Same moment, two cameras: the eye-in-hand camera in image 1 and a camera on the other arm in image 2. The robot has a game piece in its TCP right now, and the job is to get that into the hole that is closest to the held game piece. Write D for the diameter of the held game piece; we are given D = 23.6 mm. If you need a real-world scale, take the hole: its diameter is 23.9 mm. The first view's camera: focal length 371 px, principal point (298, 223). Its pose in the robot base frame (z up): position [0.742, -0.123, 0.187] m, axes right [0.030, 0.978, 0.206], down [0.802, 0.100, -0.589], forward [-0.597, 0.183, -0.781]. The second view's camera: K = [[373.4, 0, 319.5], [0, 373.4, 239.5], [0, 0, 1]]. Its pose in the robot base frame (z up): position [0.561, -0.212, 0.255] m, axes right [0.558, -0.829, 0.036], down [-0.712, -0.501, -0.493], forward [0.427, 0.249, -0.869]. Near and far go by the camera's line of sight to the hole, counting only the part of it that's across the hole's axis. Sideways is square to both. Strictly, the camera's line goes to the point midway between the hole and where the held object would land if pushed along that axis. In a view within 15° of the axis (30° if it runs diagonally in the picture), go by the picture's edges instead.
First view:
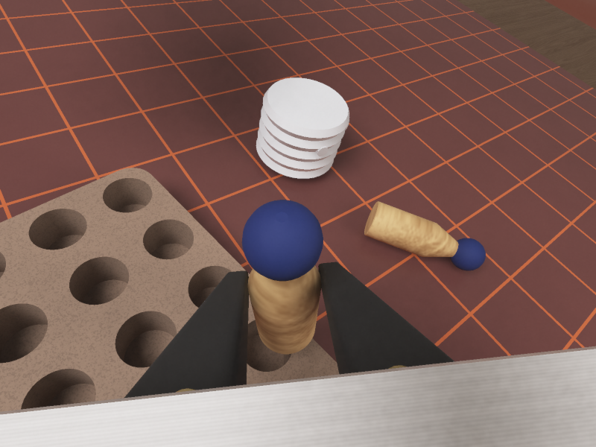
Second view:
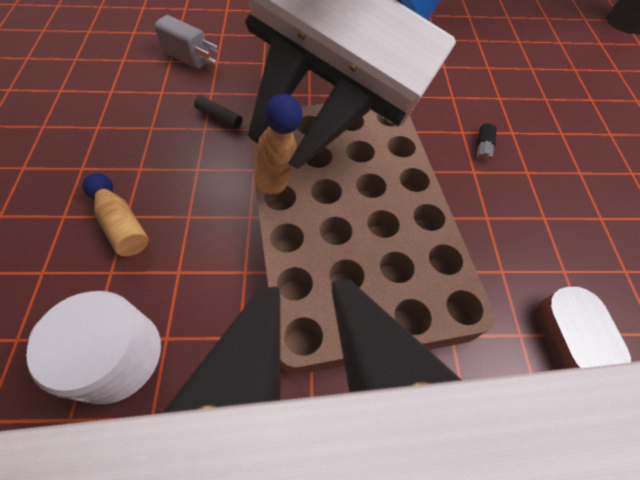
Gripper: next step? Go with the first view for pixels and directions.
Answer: Swing the game piece's top 9° to the right and 7° further from the camera, pivoting on its lower end. Move the game piece 4.6 mm to the left and 4.0 mm nearer to the camera. Then guide it straight in.
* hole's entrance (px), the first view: (266, 343)
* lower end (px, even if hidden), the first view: (286, 324)
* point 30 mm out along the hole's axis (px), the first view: (277, 316)
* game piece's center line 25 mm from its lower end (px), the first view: (285, 301)
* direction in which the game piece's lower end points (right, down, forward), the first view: [-0.01, 0.56, 0.83]
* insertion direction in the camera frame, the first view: [-0.21, 0.59, 0.78]
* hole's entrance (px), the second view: (280, 197)
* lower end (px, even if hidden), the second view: (270, 180)
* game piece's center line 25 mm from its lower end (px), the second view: (275, 159)
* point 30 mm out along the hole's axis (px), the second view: (277, 171)
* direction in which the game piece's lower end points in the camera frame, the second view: [-0.22, 0.41, 0.88]
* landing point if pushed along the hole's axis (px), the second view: (272, 195)
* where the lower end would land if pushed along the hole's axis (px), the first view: (279, 340)
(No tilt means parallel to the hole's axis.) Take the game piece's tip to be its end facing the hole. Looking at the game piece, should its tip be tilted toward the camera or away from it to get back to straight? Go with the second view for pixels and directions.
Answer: toward
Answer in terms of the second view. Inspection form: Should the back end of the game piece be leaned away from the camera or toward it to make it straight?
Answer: The back end should be leaned 6° away from the camera.
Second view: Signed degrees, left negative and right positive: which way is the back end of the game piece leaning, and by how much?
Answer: +10°
